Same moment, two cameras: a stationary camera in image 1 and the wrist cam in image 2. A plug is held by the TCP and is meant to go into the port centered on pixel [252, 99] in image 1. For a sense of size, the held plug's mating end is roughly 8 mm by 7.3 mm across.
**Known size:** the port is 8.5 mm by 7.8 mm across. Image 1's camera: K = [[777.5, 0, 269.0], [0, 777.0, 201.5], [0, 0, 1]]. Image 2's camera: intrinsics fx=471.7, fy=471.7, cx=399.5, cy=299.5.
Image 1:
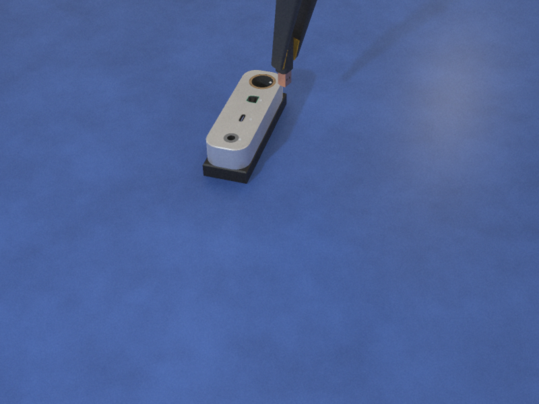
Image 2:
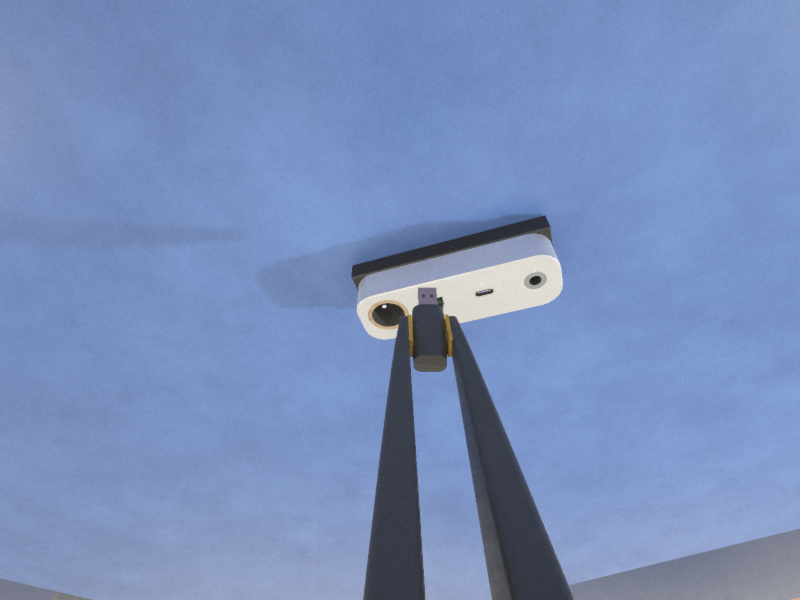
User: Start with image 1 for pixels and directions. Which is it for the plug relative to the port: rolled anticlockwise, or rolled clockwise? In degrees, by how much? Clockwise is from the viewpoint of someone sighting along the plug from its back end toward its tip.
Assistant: clockwise, 18°
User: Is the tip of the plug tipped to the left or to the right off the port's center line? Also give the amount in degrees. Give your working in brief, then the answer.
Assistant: Tip at (284, 83)
10 mm back along its center line: (284, 72)
If it were straight, that would be at (284, 72)
The difference has a component of 0.2 px to the right
At about 1.37 px/mm, that's 0.2 / 1.37 = 0.1 mm
Its back end leans asin(0.1 / 10) = 1° that way, so its tip points to the left
Answer: left, 1°
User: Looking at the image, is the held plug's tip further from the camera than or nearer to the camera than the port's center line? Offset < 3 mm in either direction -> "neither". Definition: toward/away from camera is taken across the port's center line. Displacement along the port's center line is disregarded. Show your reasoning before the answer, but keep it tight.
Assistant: Image 1: tip at (284, 83), port at (252, 99)
Image 2: tip at (426, 293), port at (435, 304)
Let g be the gap along the axis, d the offset away from image 1's camera, and s the offset to the right in image 1
s ≈ 23.9 mm
In image 1 it looks 10.6 mm out along the axis: 0.82 g + 0.57 d - 0.01 s = 10.6
In image 2 it looks -3.3 mm across the axis (right is positive): -0.88 d - 0.47 s = -3.3
Solving: g = 19.5 mm, d = -9.0 mm
Answer: nearer
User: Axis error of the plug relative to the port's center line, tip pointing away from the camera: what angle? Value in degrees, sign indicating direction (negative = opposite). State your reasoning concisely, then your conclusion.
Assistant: If it were straight, the plug would be seen about 56° from end-on
It's seen about 57° from end-on
Its back end leans 57 - 56 = 1° further from the camera, so its tip points nearer to the camera
Answer: -1
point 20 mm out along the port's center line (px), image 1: (251, 77)
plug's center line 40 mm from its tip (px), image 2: (430, 363)
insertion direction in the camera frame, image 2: [-0.02, -0.67, 0.74]
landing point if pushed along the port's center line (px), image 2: (424, 265)
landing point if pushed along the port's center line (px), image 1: (284, 105)
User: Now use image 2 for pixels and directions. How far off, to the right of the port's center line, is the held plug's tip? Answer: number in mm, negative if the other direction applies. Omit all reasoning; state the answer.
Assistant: -3.6
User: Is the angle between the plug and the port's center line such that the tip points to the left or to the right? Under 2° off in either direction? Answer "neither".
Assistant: neither
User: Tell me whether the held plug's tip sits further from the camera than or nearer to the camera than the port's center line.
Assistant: nearer
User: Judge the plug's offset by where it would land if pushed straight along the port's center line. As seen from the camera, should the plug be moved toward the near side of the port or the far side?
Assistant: far
